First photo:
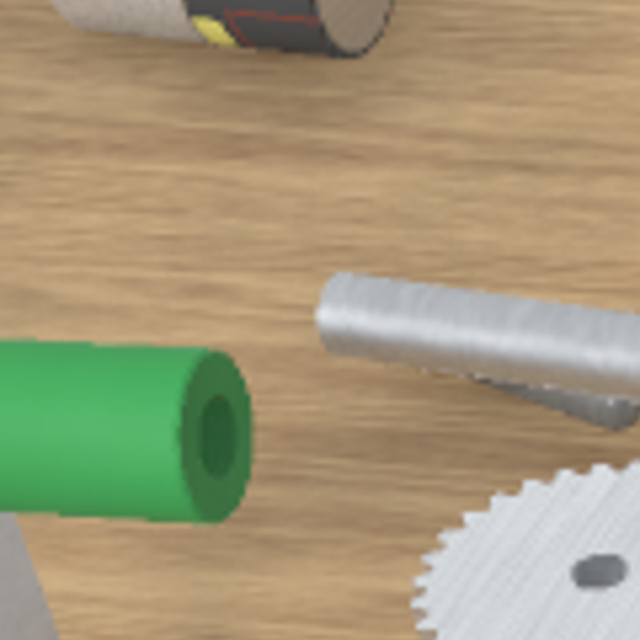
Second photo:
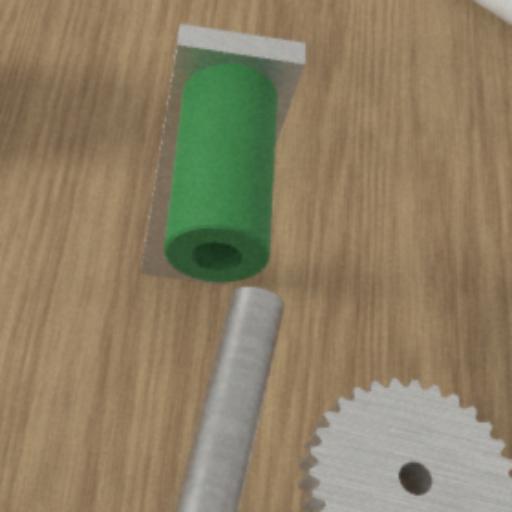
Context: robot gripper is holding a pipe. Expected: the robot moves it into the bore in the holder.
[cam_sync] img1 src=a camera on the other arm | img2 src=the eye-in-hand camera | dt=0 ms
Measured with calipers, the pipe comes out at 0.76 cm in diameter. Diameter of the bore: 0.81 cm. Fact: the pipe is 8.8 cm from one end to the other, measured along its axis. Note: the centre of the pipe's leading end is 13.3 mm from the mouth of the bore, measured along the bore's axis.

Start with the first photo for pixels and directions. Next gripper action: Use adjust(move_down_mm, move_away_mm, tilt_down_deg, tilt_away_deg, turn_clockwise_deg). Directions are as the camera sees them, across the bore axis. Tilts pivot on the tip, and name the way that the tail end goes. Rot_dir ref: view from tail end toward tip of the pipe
adjust(11.8, 2.3, -5, 8, 0)
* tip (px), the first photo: (340, 314)
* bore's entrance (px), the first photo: (218, 437)
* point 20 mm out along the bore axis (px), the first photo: (415, 448)
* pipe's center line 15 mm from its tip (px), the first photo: (483, 335)
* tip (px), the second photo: (257, 302)
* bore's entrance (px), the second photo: (216, 256)
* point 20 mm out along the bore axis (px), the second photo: (206, 374)
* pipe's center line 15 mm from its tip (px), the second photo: (232, 400)
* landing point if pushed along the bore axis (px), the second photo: (261, 221)
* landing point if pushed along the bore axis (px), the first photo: (207, 308)
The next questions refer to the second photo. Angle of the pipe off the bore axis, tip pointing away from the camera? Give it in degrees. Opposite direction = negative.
1
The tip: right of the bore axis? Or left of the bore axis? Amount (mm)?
6.3 mm right
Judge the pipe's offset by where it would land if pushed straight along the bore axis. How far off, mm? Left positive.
-6.3 mm
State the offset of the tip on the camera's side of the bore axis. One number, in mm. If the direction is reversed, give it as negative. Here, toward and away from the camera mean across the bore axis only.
10.3
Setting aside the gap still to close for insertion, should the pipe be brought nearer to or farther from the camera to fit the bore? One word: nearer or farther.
farther
